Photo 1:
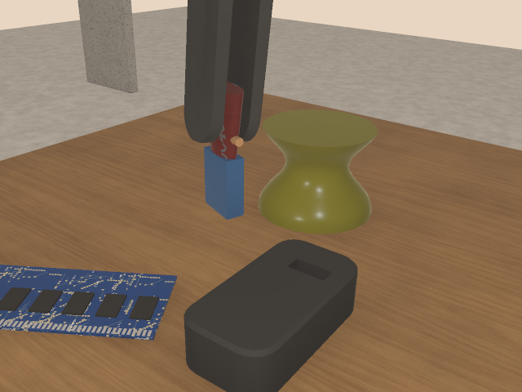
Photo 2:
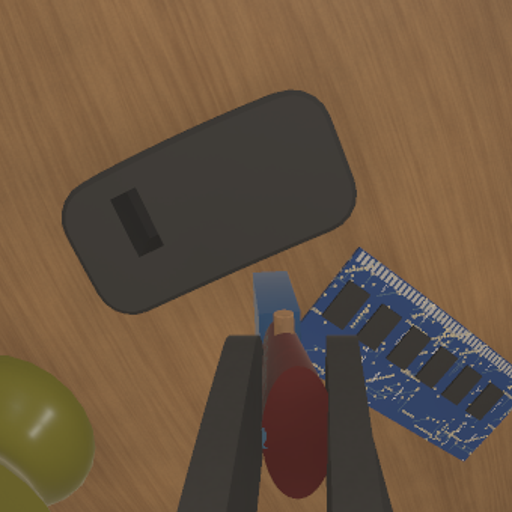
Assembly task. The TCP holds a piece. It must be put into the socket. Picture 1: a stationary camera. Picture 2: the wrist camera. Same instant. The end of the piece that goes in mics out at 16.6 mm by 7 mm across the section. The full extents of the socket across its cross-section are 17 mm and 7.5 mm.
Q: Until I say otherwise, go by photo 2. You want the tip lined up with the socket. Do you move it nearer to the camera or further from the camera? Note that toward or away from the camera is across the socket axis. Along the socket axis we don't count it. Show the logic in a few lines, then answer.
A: Photo 2: tip at (270, 307), socket at (137, 222)
Photo 1: tip at (224, 209), socket at (309, 269)
Let g be the gap along the axis, d the offset away from photo 2's camera, and s the offset to the right in photo 2
s ≈ 34.2 mm
In photo 2 it looks -2.3 mm out along the axis: 0.28 g + 0.86 d - 0.43 s = -2.3
In photo 1 it looks 19.6 mm out along the axis: 0.84 g + 0.49 d - 0.23 s = 19.6
Solving: g = 30.0 mm, d = 4.7 mm
So: nearer

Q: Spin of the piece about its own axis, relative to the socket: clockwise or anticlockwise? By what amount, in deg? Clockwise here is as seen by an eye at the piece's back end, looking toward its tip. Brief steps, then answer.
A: Across its tip, its midline runs from (254, 308) to (286, 306)
Matched to the socket, that would run from (256, 313) to (285, 301)
So it's rolled about 21° clockwise
So: 21 degrees clockwise

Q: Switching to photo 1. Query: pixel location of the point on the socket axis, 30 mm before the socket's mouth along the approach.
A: (314, 202)

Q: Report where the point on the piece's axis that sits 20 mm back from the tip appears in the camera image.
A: (223, 159)

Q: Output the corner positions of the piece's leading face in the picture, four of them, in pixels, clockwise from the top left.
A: (206, 203), (221, 199), (242, 215), (226, 219)

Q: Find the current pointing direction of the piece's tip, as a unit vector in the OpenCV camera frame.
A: [-0.02, 0.90, 0.44]

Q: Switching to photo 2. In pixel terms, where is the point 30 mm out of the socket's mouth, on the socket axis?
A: (113, 256)

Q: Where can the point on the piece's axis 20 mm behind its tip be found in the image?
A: (279, 350)

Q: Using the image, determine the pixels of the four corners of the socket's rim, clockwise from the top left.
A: (109, 199), (135, 187), (164, 245), (139, 257)

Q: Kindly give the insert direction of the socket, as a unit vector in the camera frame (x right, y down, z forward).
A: [-0.16, -0.42, 0.90]

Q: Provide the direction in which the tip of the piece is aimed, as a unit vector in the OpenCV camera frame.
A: [-0.16, -0.42, 0.90]

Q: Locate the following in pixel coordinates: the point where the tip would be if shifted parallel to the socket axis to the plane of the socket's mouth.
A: (261, 265)

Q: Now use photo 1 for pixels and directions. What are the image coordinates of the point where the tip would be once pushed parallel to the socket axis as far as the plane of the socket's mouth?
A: (224, 275)

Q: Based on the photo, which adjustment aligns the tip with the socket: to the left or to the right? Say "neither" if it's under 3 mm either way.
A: right

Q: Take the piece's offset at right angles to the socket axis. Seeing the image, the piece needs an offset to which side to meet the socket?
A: The right
